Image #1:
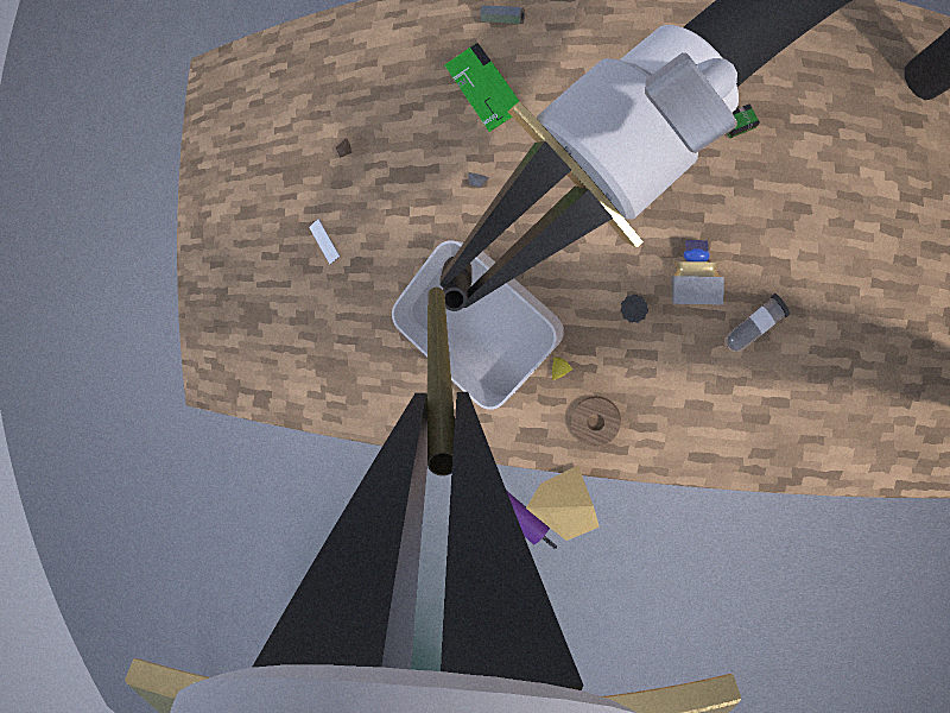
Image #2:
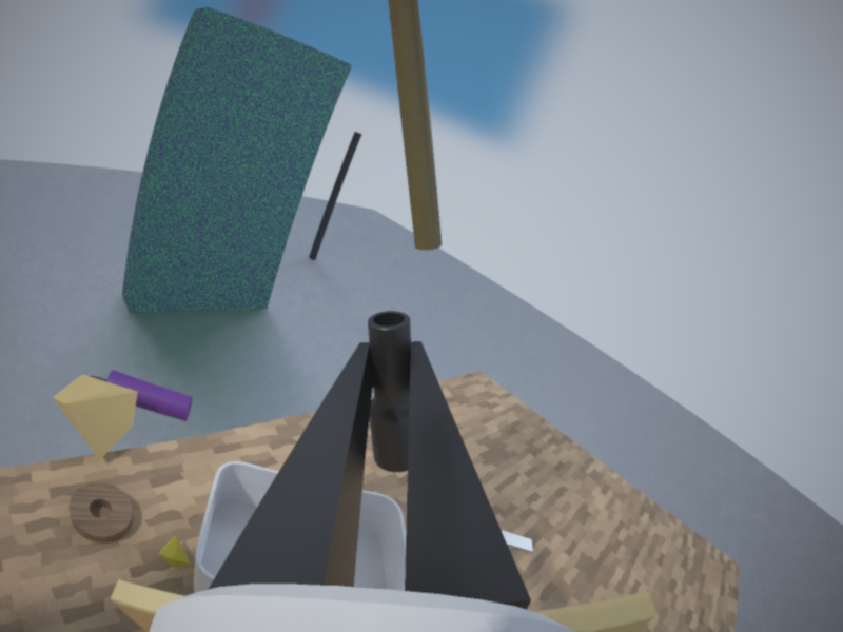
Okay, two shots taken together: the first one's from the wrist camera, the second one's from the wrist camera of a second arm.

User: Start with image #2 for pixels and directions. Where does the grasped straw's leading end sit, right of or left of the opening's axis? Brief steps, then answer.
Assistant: Tip at [428, 245], opening at [388, 319]
Gap along the axis ≈ 25.7 mm
Pushed straight in, it lands at [429, 321]
Its miss has a component of 40.7 px right
Scale that way ≈ 3.01 px/mm
Offset = 40.7 / 3.01 = 13.5 mm
Answer: Right

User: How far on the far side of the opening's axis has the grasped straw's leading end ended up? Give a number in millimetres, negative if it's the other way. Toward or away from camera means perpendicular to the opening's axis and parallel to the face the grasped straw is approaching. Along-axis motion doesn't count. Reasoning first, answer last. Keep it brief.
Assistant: Image #2: tip at [428, 245], opening at [388, 319]
Image #1: tip at [436, 294], opening at [454, 299]
Let g be the gap along the axis, d the offset away from image #2's camera, and s the offset to the right in image #2
s ≈ 13.5 mm
In image #2 it looks 21.8 mm out along the axis: 0.9 g + 0.43 d - 0.02 s = 21.8
In image #1 it looks -9.2 mm across the axis (right is positive): -0.6 d - 0.8 s = -9.2
Solving: g = 25.8 mm, d = -2.7 mm
Answer: -2.7

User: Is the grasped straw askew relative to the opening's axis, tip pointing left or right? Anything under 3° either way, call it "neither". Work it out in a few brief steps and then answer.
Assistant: Tip at [428, 245]
50 mm back along its center line: [411, 80]
If it were straight, that would be at [425, 80]
The difference has a component of 13.7 px left
At about 3.54 px/mm, that's 13.7 / 3.54 = 3.9 mm
Its back end leans asin(3.9 / 50) = 4° that way, so its tip points right
Answer: Right

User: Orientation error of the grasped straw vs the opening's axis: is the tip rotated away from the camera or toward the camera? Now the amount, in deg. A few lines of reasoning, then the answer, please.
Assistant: If it were straight, the grasped straw would be seen about 74° from end-on
It's seen about 72° from end-on
Its back end leans 74 - 72 = 2° toward the camera, so its tip points away from the camera
Answer: Away, 2°

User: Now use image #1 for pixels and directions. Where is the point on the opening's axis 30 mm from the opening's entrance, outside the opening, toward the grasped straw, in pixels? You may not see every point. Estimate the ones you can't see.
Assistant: [451, 318]

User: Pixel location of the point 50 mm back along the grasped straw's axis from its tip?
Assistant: [437, 336]

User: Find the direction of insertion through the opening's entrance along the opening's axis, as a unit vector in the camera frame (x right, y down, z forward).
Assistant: [0.00, -0.43, 0.90]

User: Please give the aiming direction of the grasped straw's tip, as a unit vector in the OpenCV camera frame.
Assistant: [-0.08, -0.46, 0.89]

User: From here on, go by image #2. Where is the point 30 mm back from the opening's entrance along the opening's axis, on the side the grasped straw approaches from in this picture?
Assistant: [384, 231]

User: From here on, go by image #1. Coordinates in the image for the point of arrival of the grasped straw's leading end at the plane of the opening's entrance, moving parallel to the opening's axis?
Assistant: [439, 280]
